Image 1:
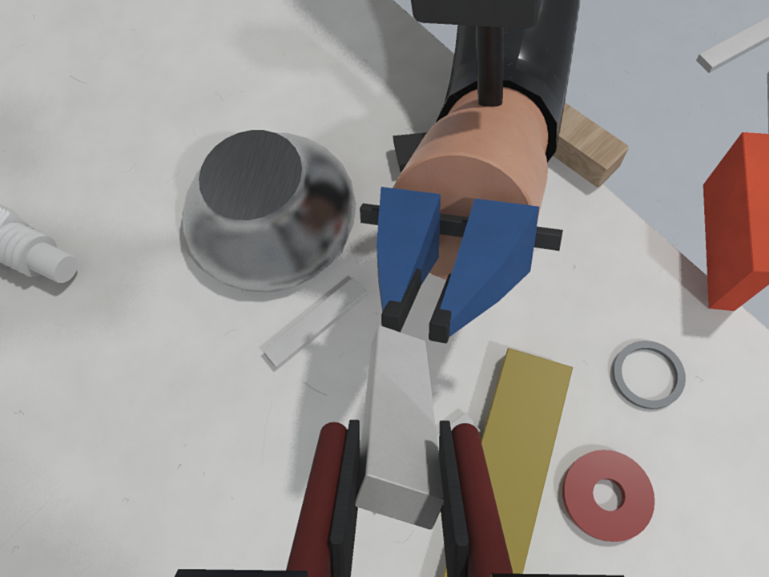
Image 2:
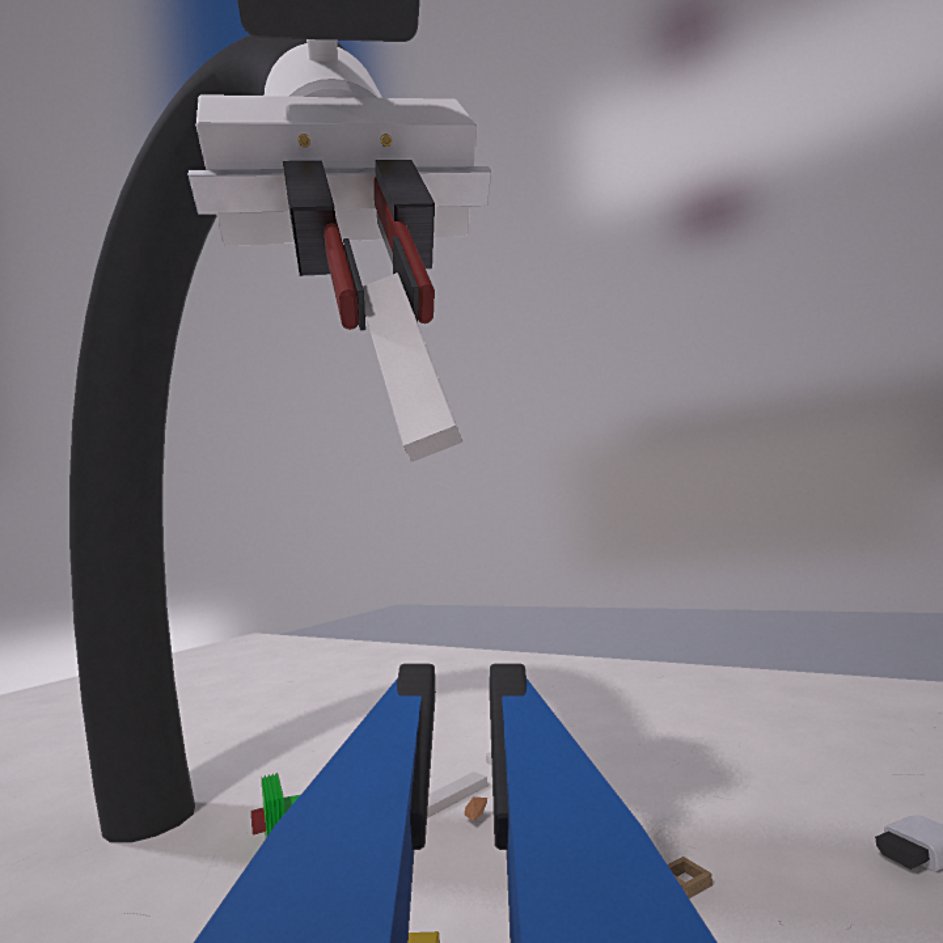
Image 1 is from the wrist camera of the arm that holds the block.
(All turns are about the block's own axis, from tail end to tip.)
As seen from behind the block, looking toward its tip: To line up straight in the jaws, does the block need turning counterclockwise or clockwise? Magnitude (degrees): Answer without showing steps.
Counterclockwise, 20 degrees
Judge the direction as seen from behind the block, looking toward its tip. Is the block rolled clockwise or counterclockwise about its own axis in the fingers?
Clockwise
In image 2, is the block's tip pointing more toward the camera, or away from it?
Toward
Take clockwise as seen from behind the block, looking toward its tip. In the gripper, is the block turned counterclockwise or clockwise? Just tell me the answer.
Clockwise
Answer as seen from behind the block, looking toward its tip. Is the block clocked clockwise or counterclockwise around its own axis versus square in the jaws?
Clockwise
